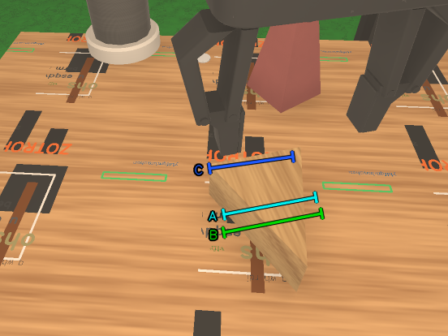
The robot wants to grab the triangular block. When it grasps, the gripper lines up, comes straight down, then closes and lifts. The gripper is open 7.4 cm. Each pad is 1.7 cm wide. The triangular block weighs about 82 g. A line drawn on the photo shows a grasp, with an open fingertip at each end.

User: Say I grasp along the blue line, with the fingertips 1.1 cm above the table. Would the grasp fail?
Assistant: Yes.
